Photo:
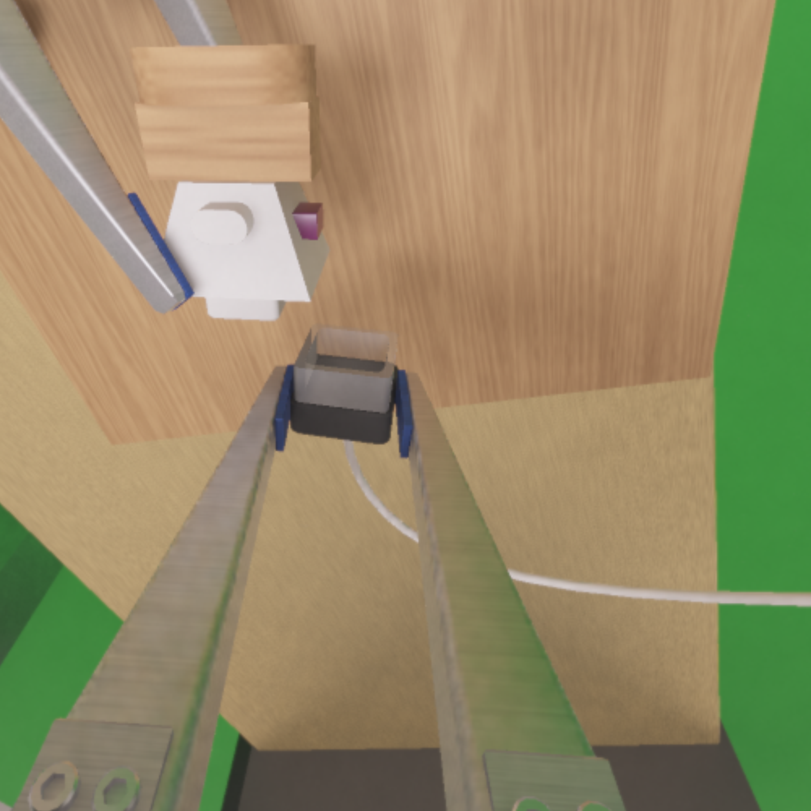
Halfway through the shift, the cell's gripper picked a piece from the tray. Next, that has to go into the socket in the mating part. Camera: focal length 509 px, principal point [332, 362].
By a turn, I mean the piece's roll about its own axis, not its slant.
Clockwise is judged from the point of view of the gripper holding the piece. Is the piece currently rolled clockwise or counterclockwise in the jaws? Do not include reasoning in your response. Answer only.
Counterclockwise
